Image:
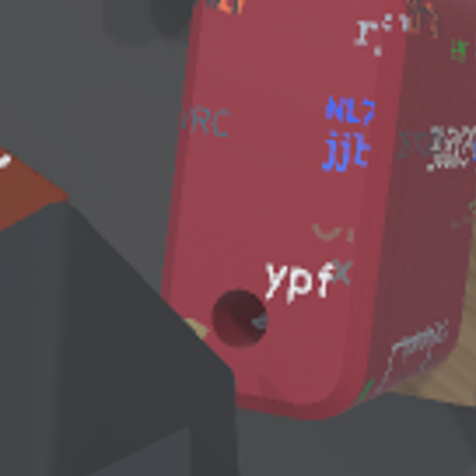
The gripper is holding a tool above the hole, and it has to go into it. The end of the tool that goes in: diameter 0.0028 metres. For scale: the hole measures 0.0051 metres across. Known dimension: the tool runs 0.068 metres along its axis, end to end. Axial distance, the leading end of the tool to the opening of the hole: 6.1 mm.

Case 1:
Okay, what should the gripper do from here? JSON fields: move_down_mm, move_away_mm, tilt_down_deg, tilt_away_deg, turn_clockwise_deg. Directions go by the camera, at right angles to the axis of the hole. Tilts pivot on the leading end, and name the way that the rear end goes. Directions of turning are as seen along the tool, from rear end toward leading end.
{"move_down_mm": -0.1, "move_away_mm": -0.7, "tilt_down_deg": 0, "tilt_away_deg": 0, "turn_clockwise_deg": 0}
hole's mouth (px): (239, 319)
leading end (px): (205, 330)
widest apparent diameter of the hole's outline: 60 px
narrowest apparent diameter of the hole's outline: 55 px
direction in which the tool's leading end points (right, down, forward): [0.39, 0.00, 0.92]
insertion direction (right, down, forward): [0.40, -0.01, 0.92]
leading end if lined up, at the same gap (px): (212, 326)
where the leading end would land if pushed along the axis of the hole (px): (232, 322)
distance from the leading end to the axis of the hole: 0.7 mm
